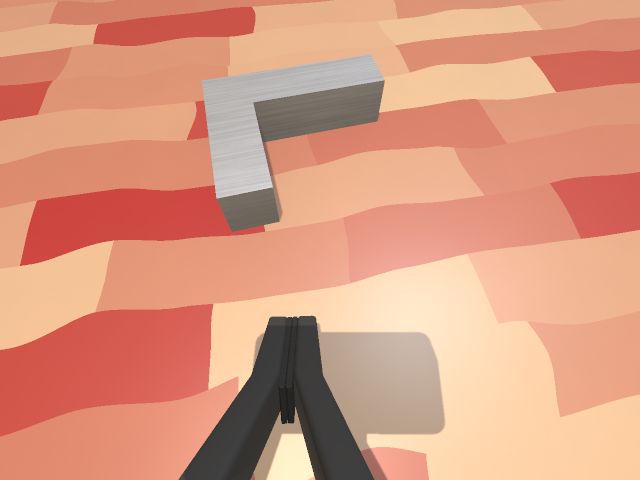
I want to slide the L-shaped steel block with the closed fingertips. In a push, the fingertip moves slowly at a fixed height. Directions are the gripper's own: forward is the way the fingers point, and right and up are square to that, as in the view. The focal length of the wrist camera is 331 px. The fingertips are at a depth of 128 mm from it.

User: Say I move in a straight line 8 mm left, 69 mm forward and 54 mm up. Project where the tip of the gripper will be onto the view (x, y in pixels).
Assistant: (280, 160)

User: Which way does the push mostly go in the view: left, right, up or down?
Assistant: up

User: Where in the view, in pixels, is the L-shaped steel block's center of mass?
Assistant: (277, 124)

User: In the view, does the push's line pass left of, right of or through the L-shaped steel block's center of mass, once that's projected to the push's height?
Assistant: Through it

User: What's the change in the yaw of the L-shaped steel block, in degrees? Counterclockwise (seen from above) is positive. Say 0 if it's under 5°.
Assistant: 0

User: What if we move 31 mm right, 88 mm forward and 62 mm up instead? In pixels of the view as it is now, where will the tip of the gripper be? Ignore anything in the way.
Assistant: (353, 140)

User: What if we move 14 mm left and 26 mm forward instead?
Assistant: (265, 296)

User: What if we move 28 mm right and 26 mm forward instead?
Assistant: (358, 295)

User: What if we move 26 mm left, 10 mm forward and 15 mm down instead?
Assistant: (236, 346)

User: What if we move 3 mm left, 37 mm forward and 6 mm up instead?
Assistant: (292, 273)
